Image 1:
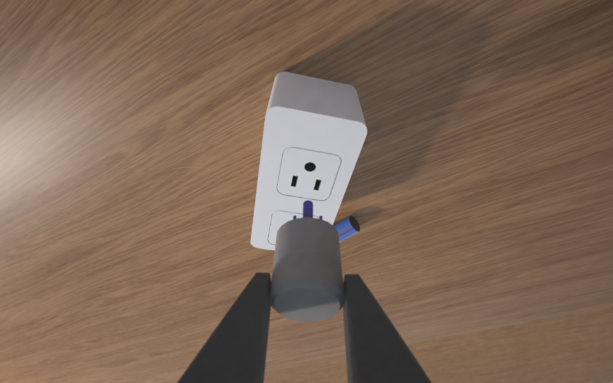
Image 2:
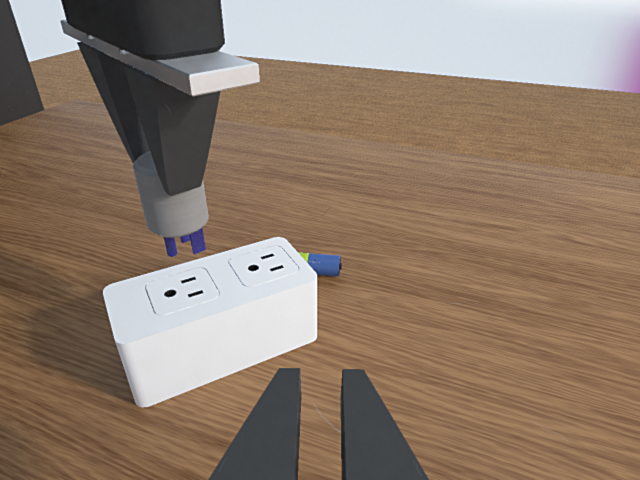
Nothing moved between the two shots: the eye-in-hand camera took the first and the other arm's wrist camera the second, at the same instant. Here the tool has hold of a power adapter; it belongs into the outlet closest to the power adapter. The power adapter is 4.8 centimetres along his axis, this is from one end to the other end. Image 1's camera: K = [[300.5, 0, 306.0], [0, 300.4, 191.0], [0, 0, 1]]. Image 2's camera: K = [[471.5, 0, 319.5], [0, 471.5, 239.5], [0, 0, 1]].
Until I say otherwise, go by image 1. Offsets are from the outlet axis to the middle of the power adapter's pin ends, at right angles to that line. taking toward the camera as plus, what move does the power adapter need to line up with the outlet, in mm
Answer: +5.0 mm
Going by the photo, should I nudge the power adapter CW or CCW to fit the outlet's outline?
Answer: Nudge it 11° CW.
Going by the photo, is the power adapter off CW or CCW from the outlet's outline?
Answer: It's off 11° CCW.
